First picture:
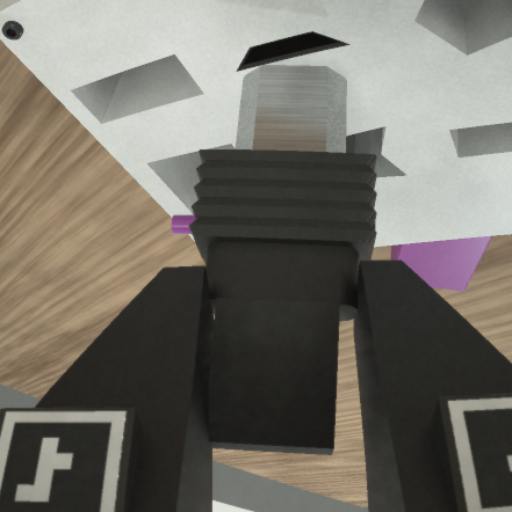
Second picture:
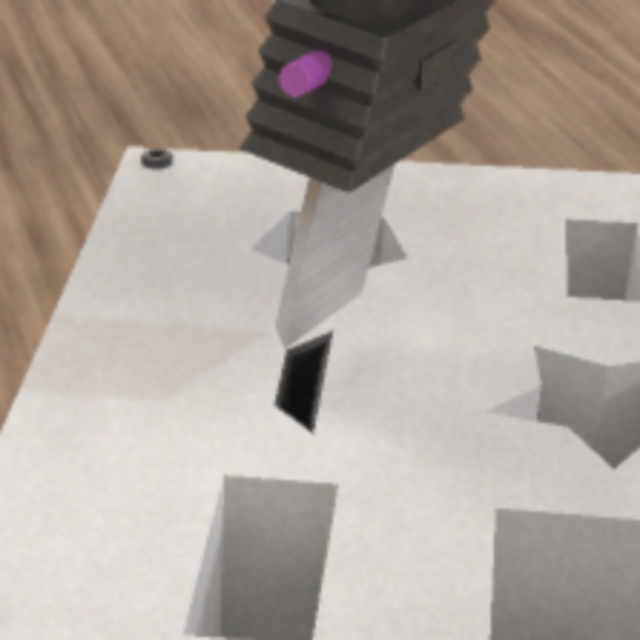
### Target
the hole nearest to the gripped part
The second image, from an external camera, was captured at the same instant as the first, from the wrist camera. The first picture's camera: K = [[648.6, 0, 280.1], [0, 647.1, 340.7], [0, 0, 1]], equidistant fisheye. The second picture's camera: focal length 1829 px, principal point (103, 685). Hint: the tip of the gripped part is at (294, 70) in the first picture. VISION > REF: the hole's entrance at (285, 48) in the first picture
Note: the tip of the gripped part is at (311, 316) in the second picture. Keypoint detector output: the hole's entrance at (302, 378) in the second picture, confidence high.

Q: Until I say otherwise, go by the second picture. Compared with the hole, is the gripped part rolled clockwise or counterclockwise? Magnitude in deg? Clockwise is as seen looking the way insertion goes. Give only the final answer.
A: clockwise, 23°
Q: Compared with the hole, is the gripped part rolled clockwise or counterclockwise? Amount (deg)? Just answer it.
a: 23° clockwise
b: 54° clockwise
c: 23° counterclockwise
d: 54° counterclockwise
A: a
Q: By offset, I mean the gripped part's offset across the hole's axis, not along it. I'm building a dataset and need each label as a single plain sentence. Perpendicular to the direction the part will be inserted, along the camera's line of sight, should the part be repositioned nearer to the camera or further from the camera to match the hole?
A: It should be repositioned nearer to the camera.
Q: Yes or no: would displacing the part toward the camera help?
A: Yes
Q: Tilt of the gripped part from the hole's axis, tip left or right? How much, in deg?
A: left, 9°
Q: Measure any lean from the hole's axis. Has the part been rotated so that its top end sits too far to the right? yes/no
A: yes
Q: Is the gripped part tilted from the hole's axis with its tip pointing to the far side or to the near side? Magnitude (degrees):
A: 0°
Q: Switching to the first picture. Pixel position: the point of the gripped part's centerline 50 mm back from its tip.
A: (279, 309)
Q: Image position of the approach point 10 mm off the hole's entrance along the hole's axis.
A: (279, 80)
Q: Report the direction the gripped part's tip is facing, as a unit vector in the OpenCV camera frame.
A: [0.06, -0.96, 0.26]
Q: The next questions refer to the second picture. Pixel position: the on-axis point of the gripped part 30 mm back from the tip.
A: (368, 79)
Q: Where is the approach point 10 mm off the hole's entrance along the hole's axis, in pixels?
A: (305, 305)
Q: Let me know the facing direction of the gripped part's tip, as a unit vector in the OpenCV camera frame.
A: [-0.14, 0.76, 0.64]
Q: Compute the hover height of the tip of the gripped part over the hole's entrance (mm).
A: 7 mm
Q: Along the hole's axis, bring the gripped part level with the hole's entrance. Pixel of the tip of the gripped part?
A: (309, 368)
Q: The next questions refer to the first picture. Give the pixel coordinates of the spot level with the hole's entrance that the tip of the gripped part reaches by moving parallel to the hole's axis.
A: (299, 47)
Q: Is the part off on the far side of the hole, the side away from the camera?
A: No
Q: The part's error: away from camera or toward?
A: Toward the camera.
